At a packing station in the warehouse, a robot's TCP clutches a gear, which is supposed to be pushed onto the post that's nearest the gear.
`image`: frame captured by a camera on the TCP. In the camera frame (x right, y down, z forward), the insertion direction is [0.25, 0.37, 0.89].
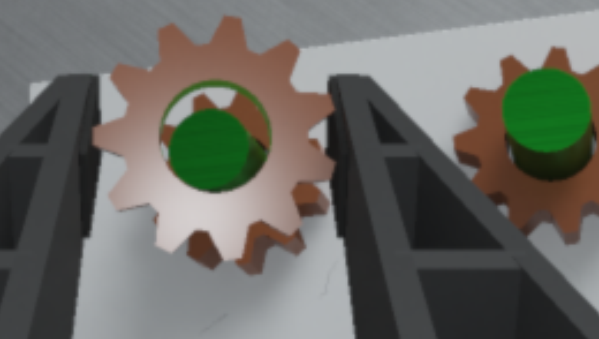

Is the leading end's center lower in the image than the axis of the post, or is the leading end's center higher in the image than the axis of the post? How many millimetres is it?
8 mm lower

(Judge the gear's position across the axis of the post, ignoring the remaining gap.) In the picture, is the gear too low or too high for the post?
It's too low in the picture.

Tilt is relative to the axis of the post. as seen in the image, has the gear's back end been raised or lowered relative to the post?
it's been lowered.

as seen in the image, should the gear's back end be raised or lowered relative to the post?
it should be raised.
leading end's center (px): (215, 141)
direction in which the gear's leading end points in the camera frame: [0.00, 0.18, 0.98]
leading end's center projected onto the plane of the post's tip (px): (271, 201)

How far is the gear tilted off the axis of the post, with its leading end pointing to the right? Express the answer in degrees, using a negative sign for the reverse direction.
-14.2

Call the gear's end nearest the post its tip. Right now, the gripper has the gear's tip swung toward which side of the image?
Left
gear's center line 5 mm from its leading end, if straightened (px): (203, 128)
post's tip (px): (208, 148)
